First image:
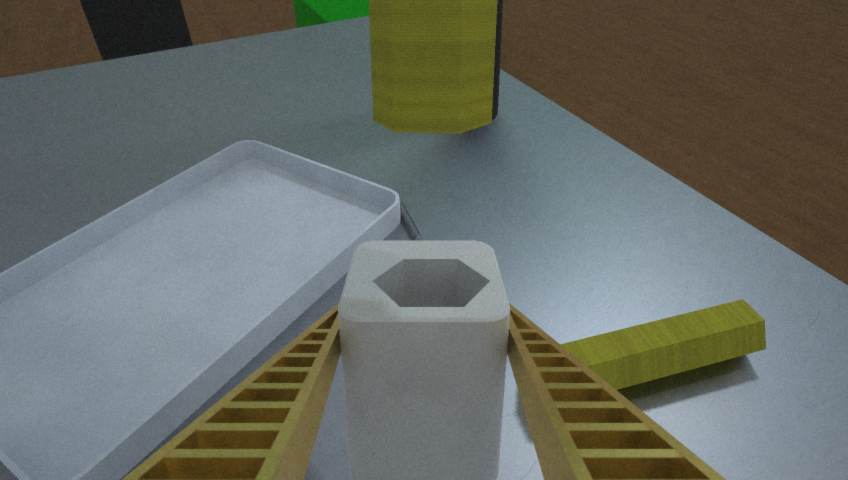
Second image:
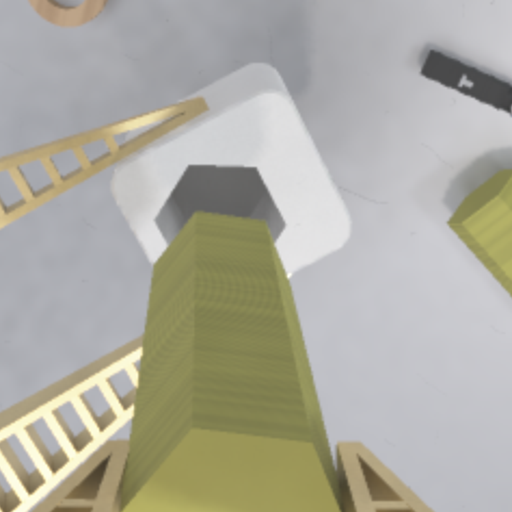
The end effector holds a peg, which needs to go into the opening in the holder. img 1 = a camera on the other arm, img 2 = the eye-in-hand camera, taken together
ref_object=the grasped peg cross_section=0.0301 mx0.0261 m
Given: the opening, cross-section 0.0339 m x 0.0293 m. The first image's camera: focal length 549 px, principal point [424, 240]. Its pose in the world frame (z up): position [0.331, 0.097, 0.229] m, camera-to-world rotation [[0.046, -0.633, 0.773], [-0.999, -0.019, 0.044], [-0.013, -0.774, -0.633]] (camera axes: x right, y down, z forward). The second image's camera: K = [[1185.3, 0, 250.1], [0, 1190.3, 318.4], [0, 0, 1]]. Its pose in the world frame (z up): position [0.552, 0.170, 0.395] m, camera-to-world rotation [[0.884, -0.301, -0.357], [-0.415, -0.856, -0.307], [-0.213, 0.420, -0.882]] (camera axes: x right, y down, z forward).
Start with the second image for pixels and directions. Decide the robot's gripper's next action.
Twist the peg 6° anticlockwise, as seen from its tail end. Then push it straight in.
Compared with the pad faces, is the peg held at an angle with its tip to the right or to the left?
left
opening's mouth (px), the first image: [431, 280]
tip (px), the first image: [431, 121]
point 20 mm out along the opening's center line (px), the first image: [431, 215]
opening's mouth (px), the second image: [220, 222]
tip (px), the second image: [222, 273]
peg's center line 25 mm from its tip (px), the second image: [224, 309]
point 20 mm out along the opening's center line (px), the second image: [221, 243]
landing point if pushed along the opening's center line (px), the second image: [219, 222]
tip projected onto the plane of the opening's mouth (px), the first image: [430, 281]
